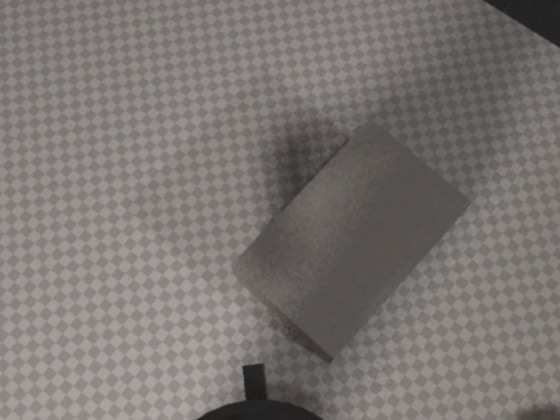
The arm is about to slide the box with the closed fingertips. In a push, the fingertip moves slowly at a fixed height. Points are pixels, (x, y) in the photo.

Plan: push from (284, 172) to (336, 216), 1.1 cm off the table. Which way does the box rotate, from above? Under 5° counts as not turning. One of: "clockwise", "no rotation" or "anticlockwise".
clockwise
